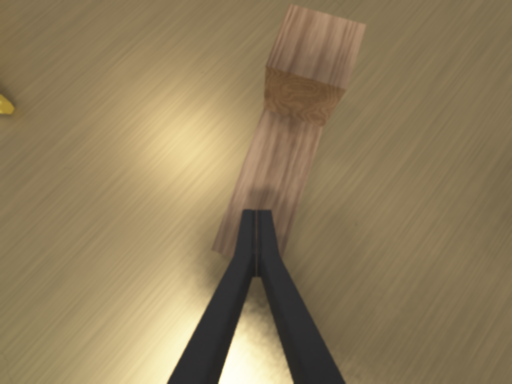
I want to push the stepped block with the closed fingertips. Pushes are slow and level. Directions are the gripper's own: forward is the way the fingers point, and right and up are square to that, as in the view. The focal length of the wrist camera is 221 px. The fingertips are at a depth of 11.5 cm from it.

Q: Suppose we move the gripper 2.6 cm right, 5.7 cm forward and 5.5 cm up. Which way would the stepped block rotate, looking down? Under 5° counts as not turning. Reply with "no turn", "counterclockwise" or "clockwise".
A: no turn

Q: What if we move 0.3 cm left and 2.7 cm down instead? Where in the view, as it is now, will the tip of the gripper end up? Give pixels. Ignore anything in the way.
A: [251, 255]
